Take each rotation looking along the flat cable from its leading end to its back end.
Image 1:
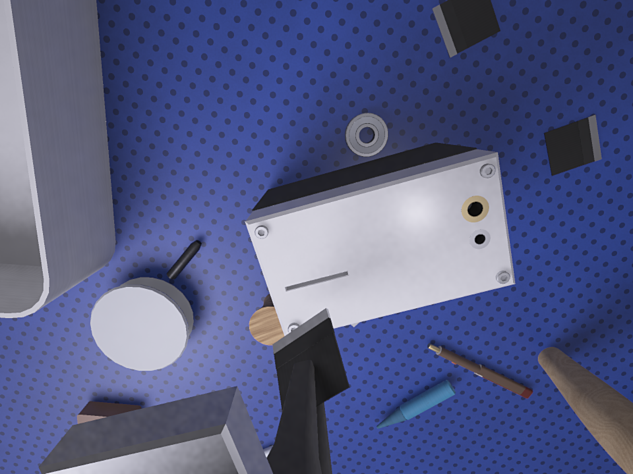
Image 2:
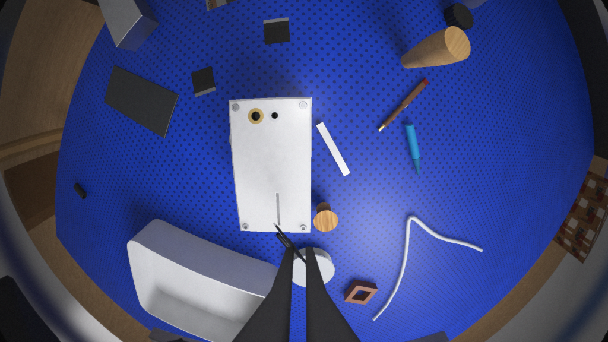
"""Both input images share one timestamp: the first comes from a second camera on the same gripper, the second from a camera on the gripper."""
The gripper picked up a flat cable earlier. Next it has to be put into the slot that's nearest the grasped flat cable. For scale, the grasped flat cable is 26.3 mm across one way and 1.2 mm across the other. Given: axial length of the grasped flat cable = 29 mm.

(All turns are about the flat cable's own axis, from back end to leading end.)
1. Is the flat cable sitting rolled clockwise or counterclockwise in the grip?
clockwise
